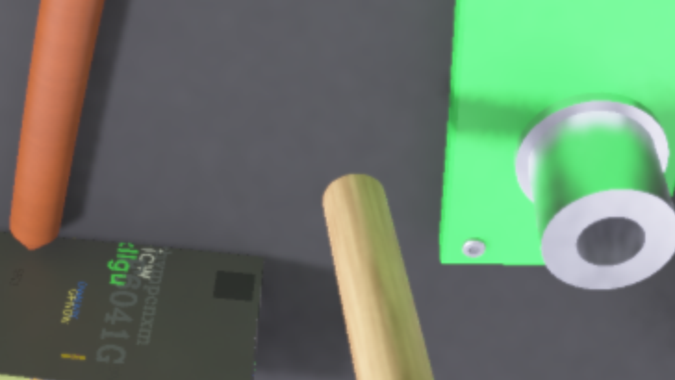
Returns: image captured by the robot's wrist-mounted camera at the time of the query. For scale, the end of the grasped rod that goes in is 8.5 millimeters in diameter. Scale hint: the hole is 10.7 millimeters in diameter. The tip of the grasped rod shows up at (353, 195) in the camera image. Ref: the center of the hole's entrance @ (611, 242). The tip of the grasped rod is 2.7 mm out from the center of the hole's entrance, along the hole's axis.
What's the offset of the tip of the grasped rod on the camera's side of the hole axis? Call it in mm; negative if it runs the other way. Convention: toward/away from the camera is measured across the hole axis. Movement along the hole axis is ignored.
17
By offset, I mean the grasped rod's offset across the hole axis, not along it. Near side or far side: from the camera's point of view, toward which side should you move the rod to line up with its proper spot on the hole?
Far side
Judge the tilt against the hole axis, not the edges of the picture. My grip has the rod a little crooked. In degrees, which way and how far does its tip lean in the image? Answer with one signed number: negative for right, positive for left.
10°
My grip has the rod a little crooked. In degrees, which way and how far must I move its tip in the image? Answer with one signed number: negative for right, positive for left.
-10°
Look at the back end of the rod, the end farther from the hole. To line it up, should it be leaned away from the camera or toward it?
Away
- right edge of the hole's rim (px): (645, 238)
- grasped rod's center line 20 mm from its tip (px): (377, 299)
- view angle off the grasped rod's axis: 40°
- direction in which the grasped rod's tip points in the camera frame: [-0.12, -0.70, 0.70]
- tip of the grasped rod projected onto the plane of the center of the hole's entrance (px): (353, 182)
